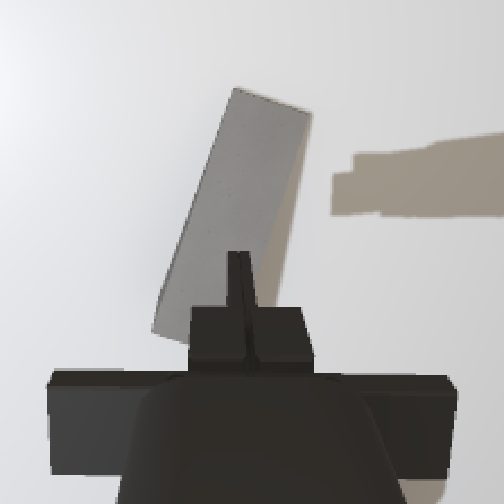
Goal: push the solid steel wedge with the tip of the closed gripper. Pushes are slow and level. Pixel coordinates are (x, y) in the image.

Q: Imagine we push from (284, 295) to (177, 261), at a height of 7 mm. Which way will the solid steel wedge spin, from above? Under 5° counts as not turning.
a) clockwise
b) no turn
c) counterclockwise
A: a
